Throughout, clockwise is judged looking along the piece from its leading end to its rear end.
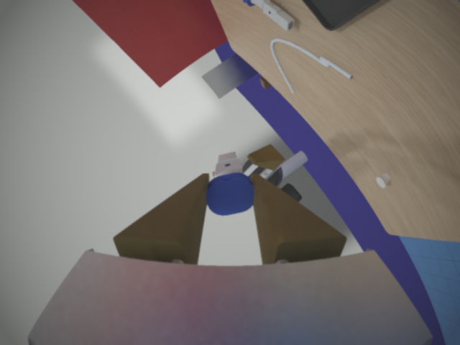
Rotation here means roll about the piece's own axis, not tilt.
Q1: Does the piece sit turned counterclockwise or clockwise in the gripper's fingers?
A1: Clockwise

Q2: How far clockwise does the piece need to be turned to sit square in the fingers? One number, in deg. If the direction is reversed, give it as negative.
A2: -13
